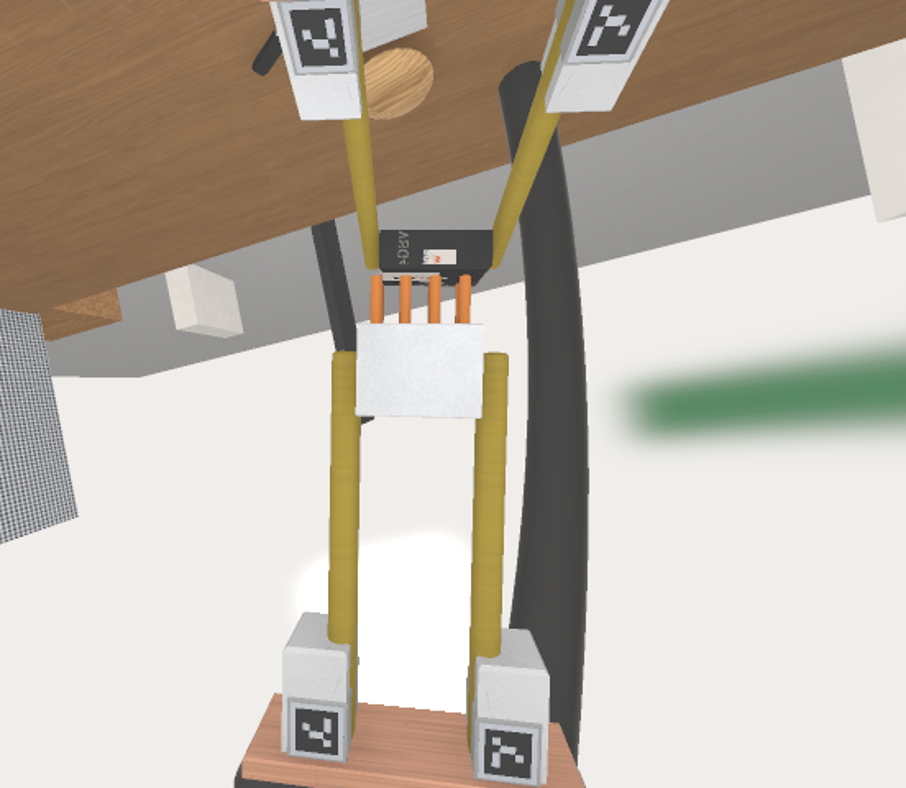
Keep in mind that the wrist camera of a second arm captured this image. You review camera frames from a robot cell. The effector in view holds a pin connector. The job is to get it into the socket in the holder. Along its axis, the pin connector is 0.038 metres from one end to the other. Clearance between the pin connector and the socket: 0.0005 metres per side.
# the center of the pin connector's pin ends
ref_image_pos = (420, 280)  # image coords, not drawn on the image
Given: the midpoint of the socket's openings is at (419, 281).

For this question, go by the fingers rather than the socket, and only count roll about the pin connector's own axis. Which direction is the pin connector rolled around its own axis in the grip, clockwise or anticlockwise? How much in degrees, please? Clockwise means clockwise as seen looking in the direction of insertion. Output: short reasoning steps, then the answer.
Across its leading end, its midline runs from (373, 280) to (467, 280)
Square in the fingers, that would run from (373, 281) to (467, 280)
So it's rolled about 2° clockwise
=> Clockwise, 2°

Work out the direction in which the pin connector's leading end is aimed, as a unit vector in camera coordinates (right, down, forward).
[0.02, -1.00, -0.03]

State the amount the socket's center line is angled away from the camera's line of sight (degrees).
75°

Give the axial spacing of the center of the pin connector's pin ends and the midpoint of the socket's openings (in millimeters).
23.6 mm

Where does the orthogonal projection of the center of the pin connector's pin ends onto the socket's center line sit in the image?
(418, 327)

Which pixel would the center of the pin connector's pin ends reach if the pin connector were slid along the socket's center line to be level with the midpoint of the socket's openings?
(422, 196)

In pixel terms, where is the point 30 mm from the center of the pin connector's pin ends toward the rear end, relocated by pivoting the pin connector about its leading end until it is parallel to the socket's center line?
(417, 387)
